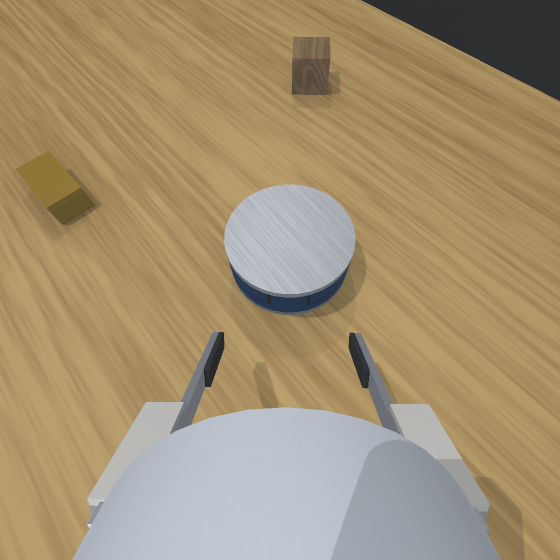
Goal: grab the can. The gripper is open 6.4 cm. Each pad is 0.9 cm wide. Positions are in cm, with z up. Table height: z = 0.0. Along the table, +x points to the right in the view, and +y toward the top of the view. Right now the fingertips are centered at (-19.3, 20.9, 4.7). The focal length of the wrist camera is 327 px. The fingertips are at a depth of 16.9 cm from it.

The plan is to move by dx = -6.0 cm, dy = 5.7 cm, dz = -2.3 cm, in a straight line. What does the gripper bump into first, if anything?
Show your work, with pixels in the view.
Path of the gripper's tip: (286, 339) to (193, 266)
Height above the table: 4.7 cm to 2.4 cm
After 4.7 cm, a finger hits the can at (286, 294).
Answer: The can

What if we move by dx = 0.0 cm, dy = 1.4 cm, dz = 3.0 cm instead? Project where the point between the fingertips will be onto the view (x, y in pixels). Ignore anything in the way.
(286, 289)

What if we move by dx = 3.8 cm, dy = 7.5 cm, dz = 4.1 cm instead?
(360, 170)

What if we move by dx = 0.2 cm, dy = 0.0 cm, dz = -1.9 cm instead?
(290, 349)
